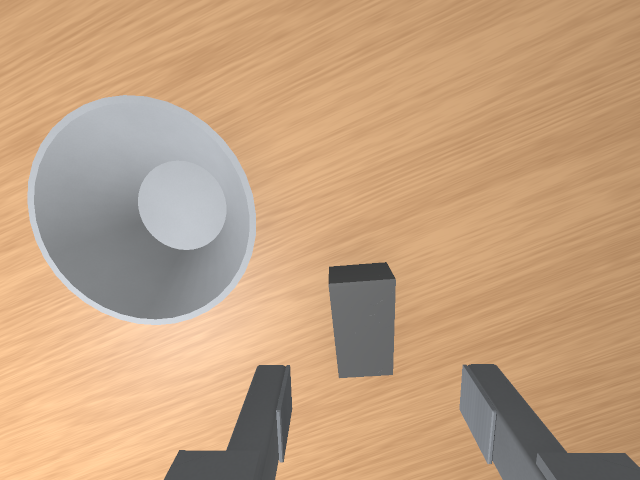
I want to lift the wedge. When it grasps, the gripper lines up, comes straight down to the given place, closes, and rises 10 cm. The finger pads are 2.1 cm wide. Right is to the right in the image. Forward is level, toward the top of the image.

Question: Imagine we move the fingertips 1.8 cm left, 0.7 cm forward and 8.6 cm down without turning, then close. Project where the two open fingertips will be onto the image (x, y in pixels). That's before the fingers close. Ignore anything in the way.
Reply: (277, 292) and (383, 291)

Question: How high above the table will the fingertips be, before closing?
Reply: 2.1 cm

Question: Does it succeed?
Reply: No.
